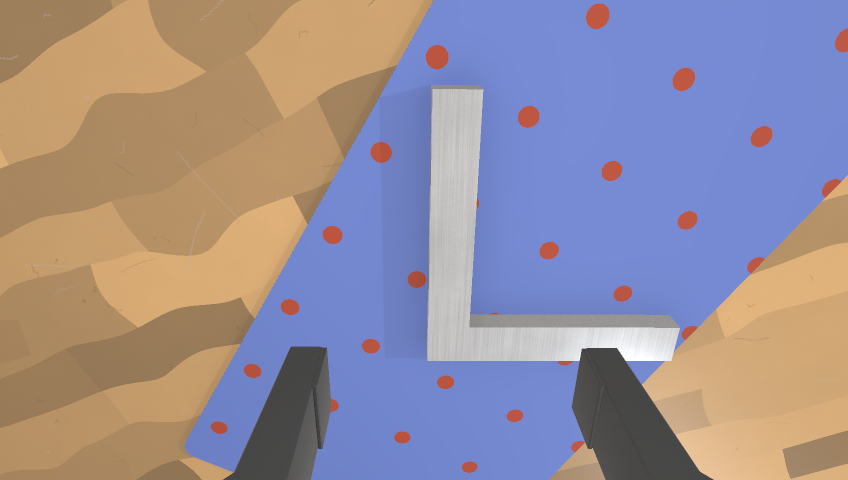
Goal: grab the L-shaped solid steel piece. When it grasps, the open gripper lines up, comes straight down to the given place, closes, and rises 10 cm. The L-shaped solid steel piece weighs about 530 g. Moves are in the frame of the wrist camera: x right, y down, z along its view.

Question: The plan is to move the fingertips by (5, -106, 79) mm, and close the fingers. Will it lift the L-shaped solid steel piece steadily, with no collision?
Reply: No
